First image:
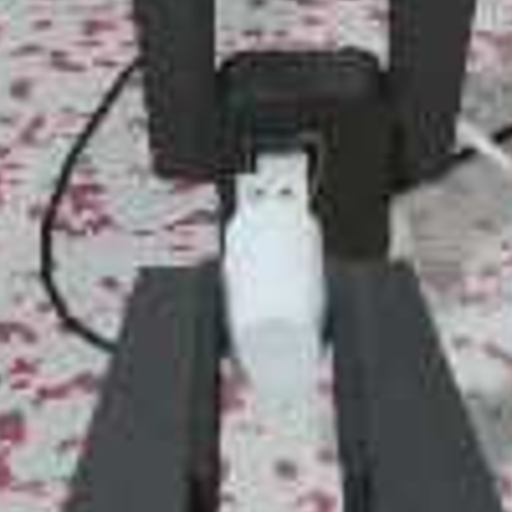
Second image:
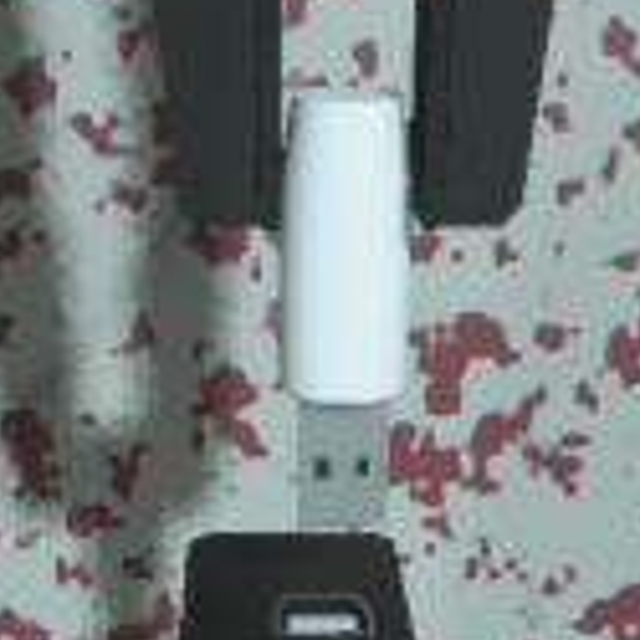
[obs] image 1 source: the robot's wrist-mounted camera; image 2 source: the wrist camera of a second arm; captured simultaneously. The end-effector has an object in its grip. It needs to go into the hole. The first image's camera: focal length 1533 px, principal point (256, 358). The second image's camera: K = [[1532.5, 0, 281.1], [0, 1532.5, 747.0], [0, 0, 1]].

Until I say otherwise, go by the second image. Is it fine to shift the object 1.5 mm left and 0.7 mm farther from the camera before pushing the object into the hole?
Yes. It's already straight, so go ahead.
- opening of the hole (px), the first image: (283, 169)
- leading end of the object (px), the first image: (272, 200)
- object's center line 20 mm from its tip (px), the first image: (274, 280)
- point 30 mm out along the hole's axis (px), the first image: (287, 282)
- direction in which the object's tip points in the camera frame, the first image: [0.00, -0.52, 0.85]
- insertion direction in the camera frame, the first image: [0.00, -0.52, 0.85]
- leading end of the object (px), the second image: (339, 512)
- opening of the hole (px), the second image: (322, 613)
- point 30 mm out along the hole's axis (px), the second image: (326, 302)
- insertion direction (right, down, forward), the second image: [0.00, 0.86, 0.51]
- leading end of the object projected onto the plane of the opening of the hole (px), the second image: (337, 617)
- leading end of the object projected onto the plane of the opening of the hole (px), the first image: (271, 163)
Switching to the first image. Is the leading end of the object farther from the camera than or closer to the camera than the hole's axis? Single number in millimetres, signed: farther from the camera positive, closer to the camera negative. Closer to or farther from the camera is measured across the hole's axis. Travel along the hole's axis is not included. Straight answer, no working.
-0.8
